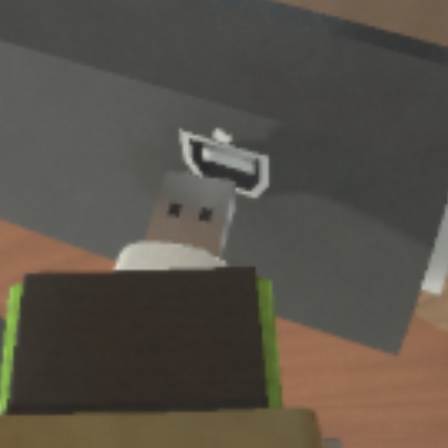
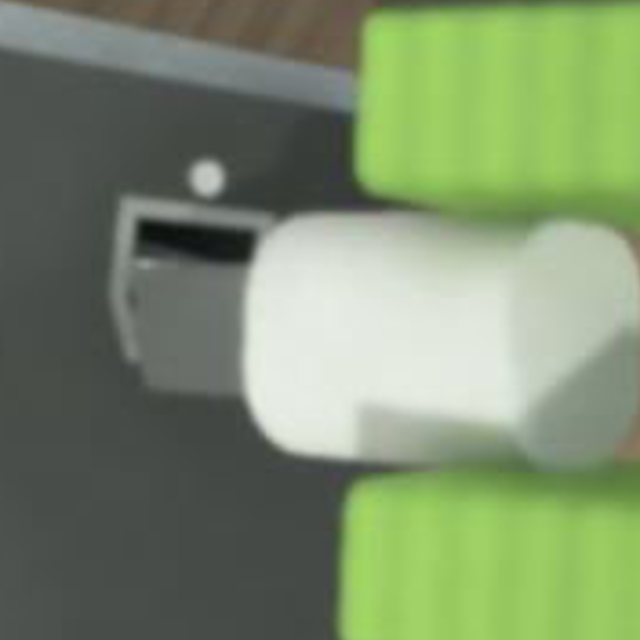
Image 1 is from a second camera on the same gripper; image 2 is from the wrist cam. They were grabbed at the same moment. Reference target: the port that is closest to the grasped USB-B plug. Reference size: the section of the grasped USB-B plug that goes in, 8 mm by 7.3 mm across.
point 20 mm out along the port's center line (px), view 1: (155,314)
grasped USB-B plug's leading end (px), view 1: (201,194)

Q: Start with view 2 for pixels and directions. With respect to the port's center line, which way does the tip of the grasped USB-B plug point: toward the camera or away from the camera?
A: toward

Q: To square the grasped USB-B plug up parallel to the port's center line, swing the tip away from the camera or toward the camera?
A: away
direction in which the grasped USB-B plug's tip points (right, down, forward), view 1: [0.25, -0.68, 0.69]
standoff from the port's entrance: 3.2 mm
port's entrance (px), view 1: (225,166)
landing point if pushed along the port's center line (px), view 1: (212,172)
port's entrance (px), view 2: (191,284)
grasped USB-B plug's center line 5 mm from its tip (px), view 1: (192,227)

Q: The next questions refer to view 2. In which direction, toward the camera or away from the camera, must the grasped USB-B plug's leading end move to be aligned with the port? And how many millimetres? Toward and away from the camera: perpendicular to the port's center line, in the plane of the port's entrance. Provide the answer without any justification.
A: 1.2 mm away

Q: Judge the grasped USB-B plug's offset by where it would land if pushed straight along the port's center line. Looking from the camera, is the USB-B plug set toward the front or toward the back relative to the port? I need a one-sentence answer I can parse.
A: It is set toward the front.
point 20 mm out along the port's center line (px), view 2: (374,347)
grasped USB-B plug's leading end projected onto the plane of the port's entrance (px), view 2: (159,319)
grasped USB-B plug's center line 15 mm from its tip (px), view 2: (364,336)
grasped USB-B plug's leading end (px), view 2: (184,329)

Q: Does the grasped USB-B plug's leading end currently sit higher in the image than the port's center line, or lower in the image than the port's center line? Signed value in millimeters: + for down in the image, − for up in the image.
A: 2.8

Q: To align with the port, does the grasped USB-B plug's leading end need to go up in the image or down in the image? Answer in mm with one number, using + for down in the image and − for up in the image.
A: -2.8

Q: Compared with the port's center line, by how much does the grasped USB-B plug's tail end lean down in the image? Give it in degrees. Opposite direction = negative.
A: -12

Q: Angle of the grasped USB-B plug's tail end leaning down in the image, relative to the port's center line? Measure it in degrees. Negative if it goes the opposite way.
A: -12

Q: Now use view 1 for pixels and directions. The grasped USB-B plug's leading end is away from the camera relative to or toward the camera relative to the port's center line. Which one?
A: away

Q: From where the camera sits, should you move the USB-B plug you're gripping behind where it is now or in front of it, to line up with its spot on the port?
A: In front

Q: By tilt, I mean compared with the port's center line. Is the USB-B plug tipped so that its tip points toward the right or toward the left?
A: Its tip points toward the left.

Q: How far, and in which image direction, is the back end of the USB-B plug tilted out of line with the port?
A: 8° to the right
